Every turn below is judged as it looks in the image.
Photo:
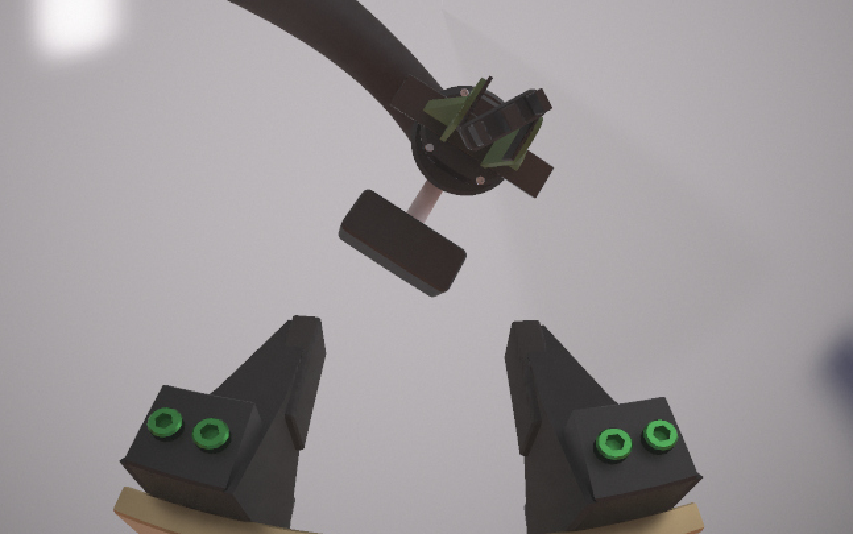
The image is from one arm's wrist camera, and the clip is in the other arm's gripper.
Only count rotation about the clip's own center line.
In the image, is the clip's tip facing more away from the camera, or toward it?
Toward
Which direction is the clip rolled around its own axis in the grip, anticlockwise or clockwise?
Clockwise
